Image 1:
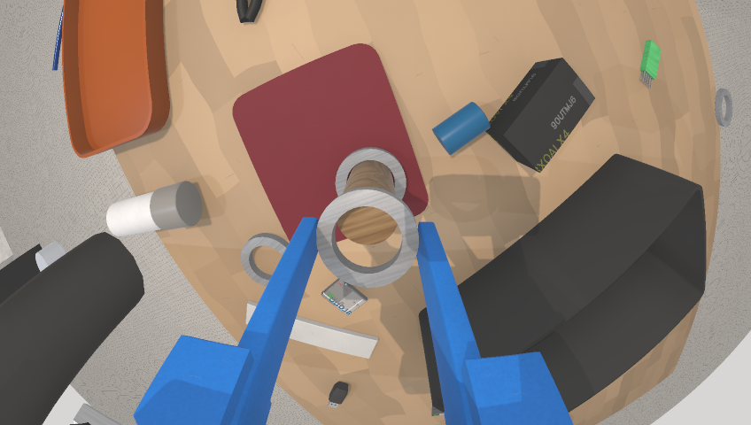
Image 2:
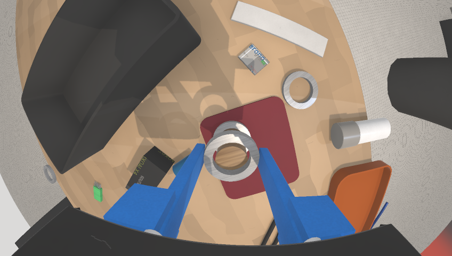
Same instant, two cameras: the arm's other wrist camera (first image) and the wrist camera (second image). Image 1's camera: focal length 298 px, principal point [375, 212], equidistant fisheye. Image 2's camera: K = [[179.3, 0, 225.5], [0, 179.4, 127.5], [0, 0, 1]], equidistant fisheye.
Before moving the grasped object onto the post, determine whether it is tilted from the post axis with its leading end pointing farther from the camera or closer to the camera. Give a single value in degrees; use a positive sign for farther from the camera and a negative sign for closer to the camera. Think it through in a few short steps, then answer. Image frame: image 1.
Leading end at [368, 235]
10 mm back along its center line: [365, 244]
If it were straight, that would be at [367, 247]
The difference has a component of 3.1 px closer to the camera
At about 2.5 px/mm, that's 3.1 / 2.5 = 1.2 mm
Its tail end leans asin(1.2 / 10) = 7° that way, so its leading end points farther from the camera
=> 7
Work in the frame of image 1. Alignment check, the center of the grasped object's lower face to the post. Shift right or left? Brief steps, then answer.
Leading end at [368, 235], post at [367, 216]
Gap along the axis ≈ 2.9 mm
Pushed straight on, it lands at [368, 232]
Its miss has a component of 2.6 px right
Scale that way ≈ 2.56 px/mm
Offset = 2.6 / 2.56 = 1.0 mm
=> Left
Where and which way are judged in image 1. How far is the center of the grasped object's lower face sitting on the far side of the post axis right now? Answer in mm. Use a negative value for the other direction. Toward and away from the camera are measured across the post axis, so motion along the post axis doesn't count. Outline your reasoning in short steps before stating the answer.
Image 1: leading end at [368, 235], post at [367, 216]
Image 2: leading end at [231, 154], post at [231, 161]
Let g be the gap along the axis, d the offset away from image 1's camera, and s the offset to the right in image 1
s ≈ 1.0 mm
In image 1 it looks 7.2 mm out along the axis: 0.37 g + 0.93 d - 0.01 s = 7.2
In image 2 it looks -4.8 mm out along the axis: 0.43 g - 0.9 d - 0.1 s = -4.8
Solving: g = 2.9 mm, d = 6.6 mm
=> 6.6
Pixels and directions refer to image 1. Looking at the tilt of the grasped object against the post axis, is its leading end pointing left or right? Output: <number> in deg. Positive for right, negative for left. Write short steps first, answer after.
Leading end at [368, 235]
10 mm back along its center line: [365, 244]
If it were straight, that would be at [367, 247]
The difference has a component of 2.3 px left
At about 2.82 px/mm, that's 2.3 / 2.82 = 0.8 mm
Its tail end leans asin(0.8 / 10) = 5° that way, so its leading end points right
=> 5
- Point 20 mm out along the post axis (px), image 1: [365, 239]
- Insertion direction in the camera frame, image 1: [0.01, -0.36, 0.93]
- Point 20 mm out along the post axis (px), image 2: [231, 175]
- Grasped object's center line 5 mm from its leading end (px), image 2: [231, 158]
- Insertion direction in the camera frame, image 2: [0.04, -0.25, 0.97]
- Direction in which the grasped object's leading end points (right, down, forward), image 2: [-0.03, -0.38, 0.93]
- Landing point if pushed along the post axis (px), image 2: [231, 153]
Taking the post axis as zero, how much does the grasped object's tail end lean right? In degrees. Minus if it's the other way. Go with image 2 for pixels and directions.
4
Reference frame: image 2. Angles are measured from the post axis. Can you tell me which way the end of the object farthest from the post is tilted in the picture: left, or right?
Right
